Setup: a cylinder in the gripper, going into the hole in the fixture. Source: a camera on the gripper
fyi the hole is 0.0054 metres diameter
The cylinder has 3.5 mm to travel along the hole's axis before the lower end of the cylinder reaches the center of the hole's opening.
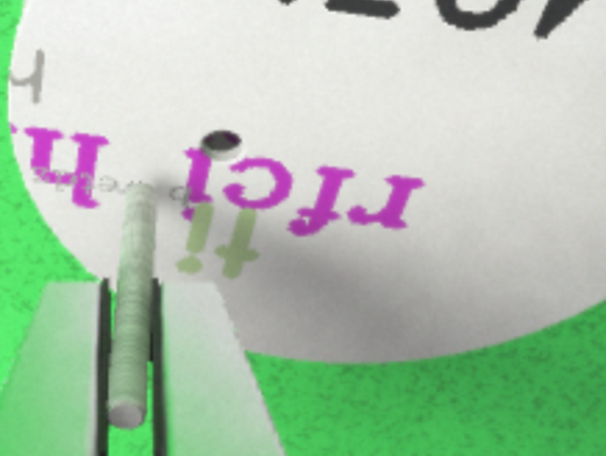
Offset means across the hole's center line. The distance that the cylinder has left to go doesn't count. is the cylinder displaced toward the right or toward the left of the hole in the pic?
toward the left

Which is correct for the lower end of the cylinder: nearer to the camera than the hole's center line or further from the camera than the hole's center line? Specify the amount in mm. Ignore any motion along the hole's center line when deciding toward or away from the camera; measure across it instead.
further, 5.3 mm

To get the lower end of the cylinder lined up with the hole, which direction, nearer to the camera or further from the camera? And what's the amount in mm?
nearer, 5.3 mm

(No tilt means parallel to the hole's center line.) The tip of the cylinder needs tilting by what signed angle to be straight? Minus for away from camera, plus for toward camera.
+11°

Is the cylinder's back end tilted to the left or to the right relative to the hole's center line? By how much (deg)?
0°
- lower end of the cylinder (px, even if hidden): [141, 194]
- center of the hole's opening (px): [222, 148]
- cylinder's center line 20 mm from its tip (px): [134, 290]
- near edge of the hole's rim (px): [223, 132]
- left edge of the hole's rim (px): [201, 147]
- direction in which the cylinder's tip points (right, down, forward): [0.05, -0.49, 0.87]
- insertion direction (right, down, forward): [0.05, -0.65, 0.76]
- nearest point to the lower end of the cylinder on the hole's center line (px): [222, 166]
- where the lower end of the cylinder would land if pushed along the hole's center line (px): [142, 176]
